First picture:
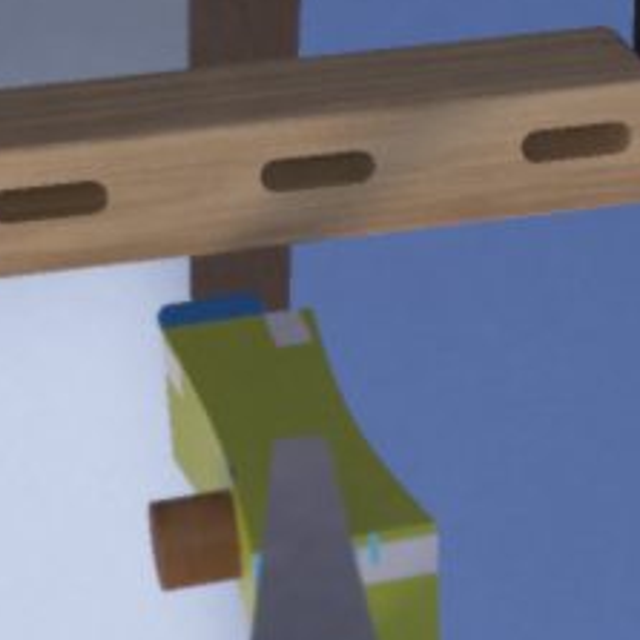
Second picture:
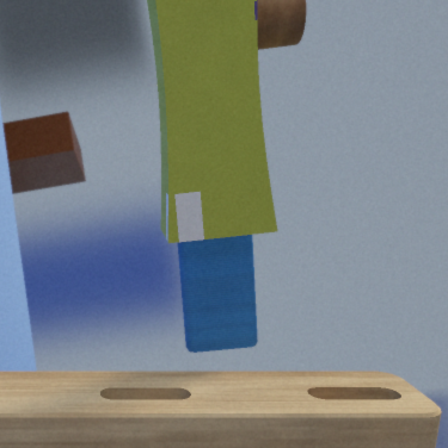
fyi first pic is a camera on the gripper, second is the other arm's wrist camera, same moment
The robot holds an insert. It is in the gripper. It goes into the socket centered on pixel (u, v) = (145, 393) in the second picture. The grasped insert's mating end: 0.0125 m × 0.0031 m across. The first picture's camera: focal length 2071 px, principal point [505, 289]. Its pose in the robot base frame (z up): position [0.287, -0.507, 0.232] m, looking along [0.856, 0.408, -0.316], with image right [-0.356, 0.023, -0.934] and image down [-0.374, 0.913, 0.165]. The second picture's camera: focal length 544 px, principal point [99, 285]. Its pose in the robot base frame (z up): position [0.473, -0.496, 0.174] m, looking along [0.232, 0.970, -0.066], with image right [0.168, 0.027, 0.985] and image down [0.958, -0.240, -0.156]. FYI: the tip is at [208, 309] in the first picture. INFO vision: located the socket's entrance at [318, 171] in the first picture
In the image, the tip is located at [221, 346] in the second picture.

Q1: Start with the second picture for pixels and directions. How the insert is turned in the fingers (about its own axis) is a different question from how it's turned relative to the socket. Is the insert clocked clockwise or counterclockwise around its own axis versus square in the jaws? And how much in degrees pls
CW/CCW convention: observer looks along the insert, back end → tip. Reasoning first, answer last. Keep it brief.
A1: Across its tip, its midline runs from [188, 350] to [255, 343]
Square in the fingers, that would run from [188, 350] to [255, 343]
So it's rolled about 0°
Answer: 0°

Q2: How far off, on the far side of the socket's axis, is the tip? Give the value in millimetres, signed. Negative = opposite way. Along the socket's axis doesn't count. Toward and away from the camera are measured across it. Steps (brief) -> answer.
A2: The second picture: tip at [221, 346], socket at [145, 393]
The first picture: tip at [208, 309], socket at [318, 171]
Let g be the gap along the axis, d the offset away from the second picture's camera, and s the offset to the right in the second picture
s ≈ 11.9 mm
In the second picture it looks 8.6 mm out along the axis: 0.91 g + 0.42 d - 0.03 s = 8.6
In the first picture it looks 11.5 mm out along the axis: 0.36 g + 0.86 d - 0.35 s = 11.5
Solving: g = 1.8 mm, d = 17.5 mm
Answer: +17.5

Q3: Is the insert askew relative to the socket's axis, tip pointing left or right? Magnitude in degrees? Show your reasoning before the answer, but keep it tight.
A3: Tip at [221, 346]
50 mm back along its center line: [201, 44]
If it were straight, that would be at [238, 42]
The difference has a component of 36.8 px left
At about 6.61 px/mm, that's 36.8 / 6.61 = 5.6 mm
Its back end leans asin(5.6 / 50) = 6° that way, so its tip points right
Answer: right, 6°
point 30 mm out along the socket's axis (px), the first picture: [351, 270]
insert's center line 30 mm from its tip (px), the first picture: [259, 419]
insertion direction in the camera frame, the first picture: [-0.20, -0.40, 0.90]
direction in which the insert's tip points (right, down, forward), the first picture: [-0.31, -0.38, 0.87]
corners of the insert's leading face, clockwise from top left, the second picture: [187, 347], [253, 340], [257, 346], [189, 353]
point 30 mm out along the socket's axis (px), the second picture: [149, 192]
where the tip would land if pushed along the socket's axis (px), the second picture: [221, 356]
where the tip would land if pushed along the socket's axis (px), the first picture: [207, 303]
